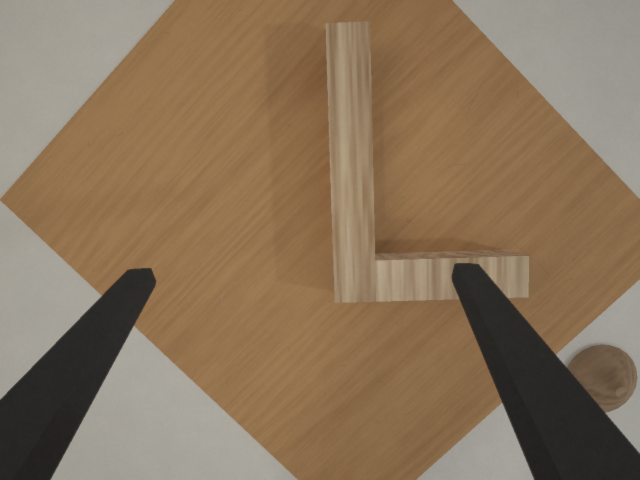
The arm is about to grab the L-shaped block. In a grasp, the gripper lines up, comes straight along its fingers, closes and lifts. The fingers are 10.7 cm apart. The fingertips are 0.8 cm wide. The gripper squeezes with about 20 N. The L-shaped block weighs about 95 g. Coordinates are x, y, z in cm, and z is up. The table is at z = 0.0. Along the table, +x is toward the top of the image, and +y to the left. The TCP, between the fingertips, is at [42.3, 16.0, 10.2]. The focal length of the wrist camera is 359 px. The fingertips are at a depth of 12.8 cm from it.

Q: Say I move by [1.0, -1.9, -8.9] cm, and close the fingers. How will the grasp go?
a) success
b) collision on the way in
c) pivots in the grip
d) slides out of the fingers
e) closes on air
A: a
